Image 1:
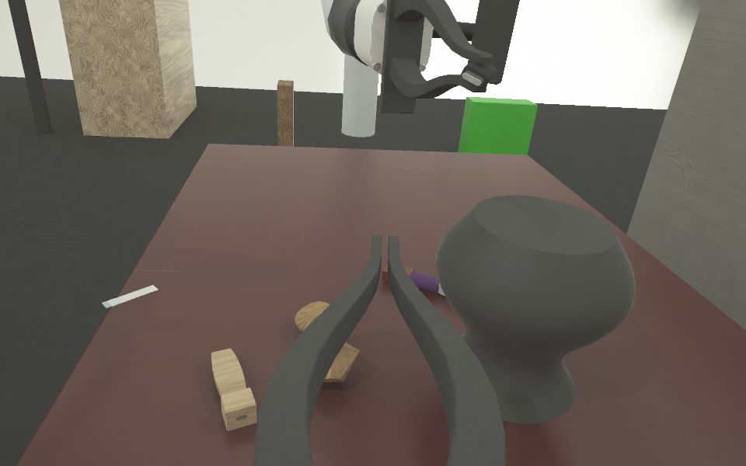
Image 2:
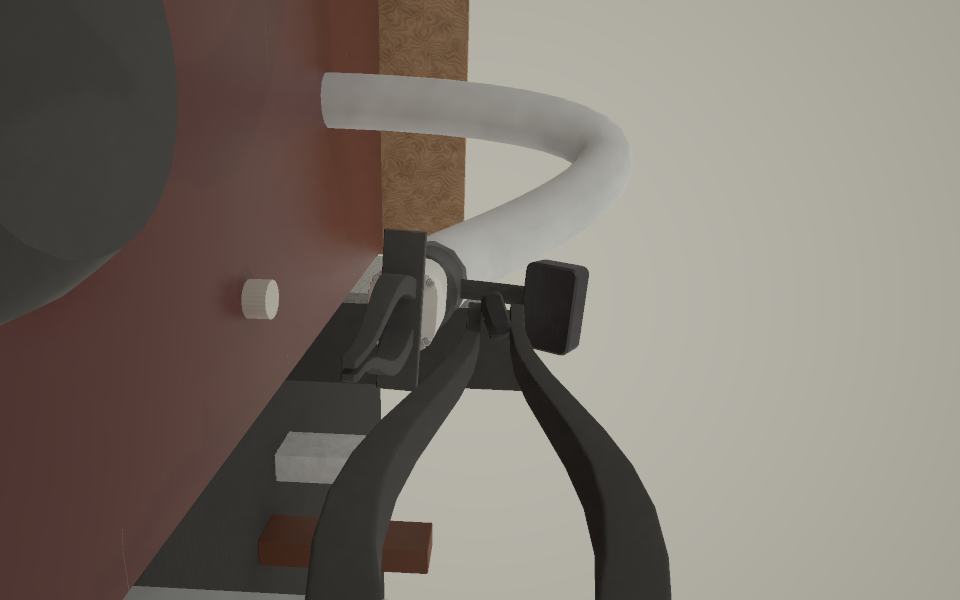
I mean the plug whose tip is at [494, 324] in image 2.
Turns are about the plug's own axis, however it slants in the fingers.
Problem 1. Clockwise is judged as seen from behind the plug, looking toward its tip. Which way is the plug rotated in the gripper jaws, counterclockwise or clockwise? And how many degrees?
counterclockwise, 20°
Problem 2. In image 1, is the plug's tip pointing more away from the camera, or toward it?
toward
